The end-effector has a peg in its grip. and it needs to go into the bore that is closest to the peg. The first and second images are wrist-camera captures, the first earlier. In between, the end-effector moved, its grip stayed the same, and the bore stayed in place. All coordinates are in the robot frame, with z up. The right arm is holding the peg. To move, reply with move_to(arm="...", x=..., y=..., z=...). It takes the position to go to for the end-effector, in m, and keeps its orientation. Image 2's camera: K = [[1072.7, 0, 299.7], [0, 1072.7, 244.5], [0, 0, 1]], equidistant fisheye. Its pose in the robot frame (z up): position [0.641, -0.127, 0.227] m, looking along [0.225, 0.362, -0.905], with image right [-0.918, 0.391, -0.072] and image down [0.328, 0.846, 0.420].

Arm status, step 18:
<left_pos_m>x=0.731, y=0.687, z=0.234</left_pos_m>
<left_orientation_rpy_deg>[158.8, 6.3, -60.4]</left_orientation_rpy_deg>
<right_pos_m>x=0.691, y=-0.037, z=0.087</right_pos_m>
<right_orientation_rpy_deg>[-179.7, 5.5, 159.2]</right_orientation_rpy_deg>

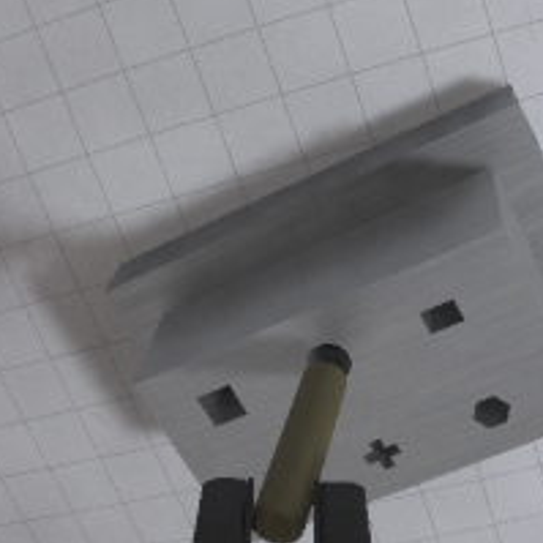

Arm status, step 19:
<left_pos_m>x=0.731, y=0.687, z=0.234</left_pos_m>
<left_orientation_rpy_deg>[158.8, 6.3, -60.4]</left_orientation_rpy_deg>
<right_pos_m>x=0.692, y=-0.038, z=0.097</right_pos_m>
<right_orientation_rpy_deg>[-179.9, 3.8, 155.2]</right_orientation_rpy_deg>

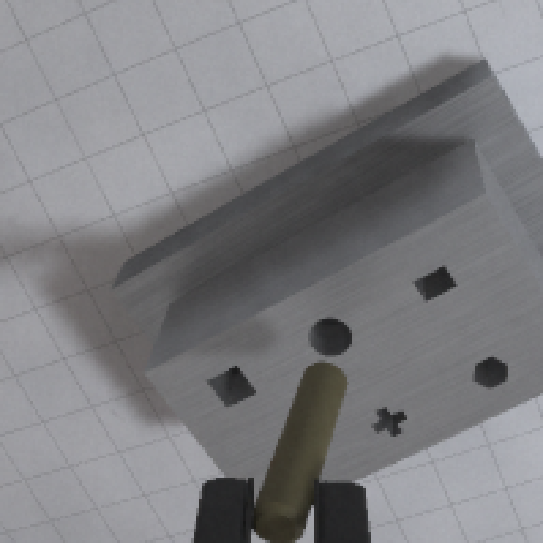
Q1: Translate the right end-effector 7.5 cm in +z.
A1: move_to(arm="right", x=0.692, y=-0.038, z=0.172)
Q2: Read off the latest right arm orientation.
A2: [-179.9, 3.8, 155.2]
